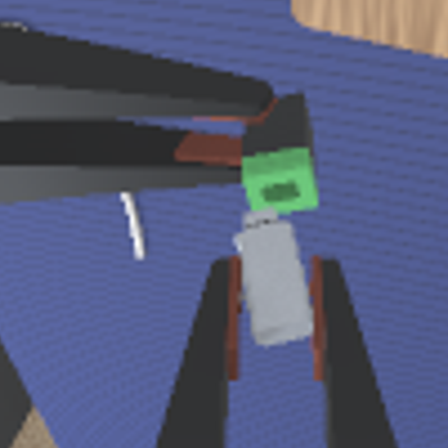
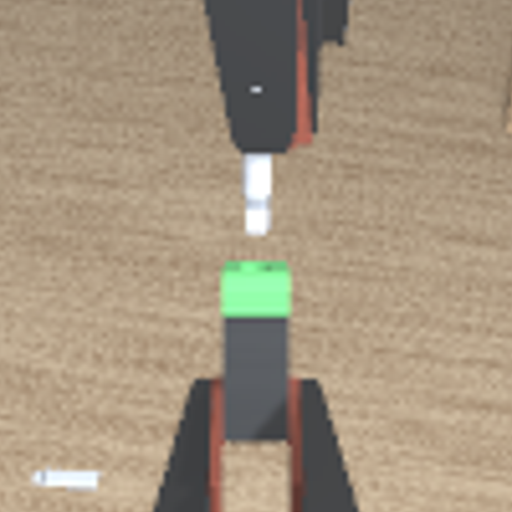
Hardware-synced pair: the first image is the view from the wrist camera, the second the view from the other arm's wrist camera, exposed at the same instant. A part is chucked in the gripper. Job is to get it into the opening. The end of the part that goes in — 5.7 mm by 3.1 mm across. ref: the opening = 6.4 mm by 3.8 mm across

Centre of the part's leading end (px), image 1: x=260, y=216
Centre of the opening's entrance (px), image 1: x=280, y=192
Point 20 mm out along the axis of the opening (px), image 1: x=283, y=270
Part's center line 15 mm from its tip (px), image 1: x=272, y=274
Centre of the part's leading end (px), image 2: x=256, y=231
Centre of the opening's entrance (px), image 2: x=256, y=266
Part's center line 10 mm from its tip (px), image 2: x=257, y=159
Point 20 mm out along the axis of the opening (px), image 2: x=256, y=124
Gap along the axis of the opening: 5 mm
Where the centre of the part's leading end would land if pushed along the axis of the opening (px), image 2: x=256, y=270
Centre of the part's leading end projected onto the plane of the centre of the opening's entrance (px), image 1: x=260, y=196

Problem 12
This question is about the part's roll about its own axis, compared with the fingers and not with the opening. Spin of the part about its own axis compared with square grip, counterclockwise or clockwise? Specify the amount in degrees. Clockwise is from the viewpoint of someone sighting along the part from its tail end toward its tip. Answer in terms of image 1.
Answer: Unclear from this view: somewhere between 15.0° clockwise and 18.0° counterclockwise. I'd look again from closer, or from another side.

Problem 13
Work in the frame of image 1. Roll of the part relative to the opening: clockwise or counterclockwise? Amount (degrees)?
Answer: Hard to tell from this view: somewhere between 29.0° clockwise and 3.0° counterclockwise. I'd look again from closer, or from another side.

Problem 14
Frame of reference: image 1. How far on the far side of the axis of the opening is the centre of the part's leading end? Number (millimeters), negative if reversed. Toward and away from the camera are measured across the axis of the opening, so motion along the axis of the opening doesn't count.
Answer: +1

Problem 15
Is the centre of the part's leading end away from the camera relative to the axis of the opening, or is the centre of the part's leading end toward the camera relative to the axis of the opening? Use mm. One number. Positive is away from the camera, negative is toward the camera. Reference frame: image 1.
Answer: +1
